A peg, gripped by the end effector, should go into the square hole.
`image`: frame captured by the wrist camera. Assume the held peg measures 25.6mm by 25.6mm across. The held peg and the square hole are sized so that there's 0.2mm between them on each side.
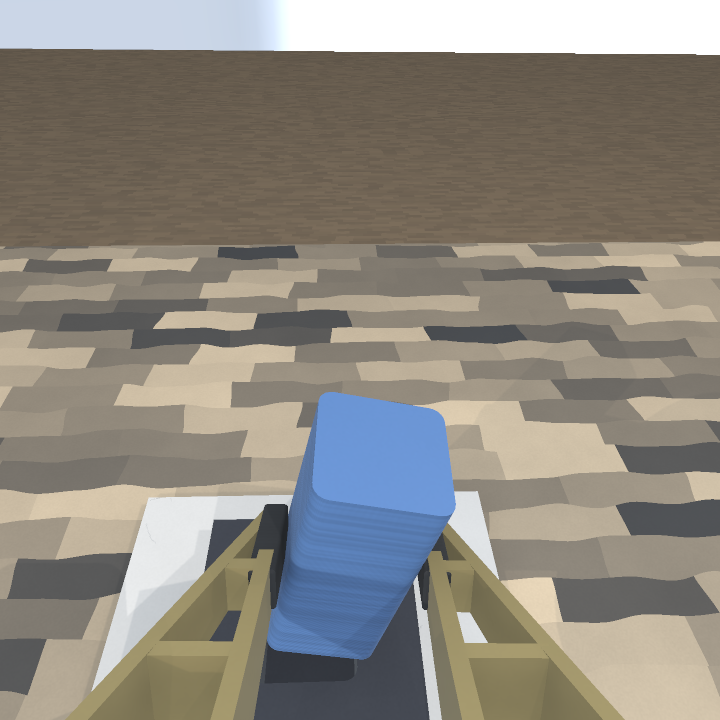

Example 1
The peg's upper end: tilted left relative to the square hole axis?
No
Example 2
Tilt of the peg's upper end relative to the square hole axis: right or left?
Right
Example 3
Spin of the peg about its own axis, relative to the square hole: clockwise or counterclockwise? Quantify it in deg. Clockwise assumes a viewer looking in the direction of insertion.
2° clockwise
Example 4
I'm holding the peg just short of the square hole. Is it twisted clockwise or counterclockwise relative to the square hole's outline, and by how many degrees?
Clockwise, 2 degrees.
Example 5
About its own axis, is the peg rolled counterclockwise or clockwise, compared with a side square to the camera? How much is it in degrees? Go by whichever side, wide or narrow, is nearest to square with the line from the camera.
18° counterclockwise
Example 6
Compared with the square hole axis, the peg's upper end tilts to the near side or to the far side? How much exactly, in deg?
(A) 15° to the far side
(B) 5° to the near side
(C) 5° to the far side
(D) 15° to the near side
B
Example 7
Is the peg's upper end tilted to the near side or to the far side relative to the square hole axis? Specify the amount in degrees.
5° to the near side
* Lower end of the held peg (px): (322, 602)
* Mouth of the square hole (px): (306, 630)
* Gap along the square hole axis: 13.3 mm
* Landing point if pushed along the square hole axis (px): (324, 629)
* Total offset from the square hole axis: 4.6 mm
